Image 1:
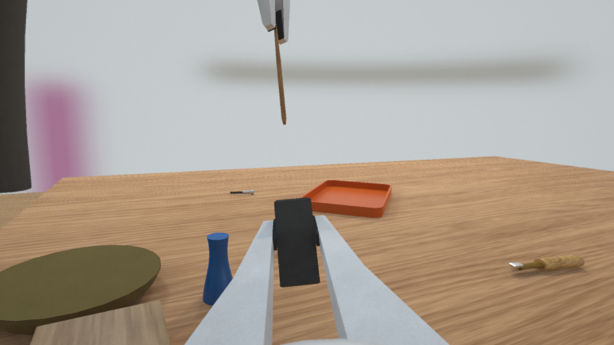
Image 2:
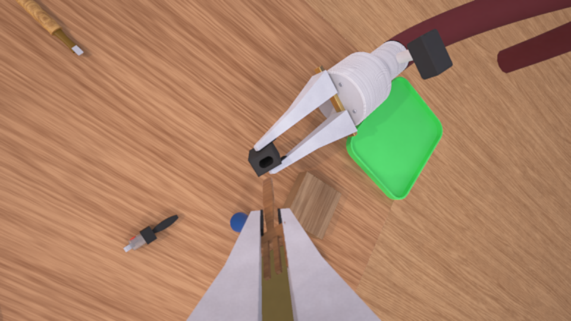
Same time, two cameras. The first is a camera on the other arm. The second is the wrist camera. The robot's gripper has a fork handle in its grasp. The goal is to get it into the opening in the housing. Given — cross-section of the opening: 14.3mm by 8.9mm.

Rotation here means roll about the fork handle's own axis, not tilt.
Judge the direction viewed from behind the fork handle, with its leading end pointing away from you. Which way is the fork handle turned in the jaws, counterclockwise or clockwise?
Counterclockwise
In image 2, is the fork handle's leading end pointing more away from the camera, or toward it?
Away
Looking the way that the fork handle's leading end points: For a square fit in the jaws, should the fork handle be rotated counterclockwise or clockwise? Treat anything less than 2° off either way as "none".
Clockwise
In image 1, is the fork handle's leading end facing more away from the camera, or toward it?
Toward
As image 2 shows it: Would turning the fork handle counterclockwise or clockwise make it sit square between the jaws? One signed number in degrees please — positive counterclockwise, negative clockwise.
-27
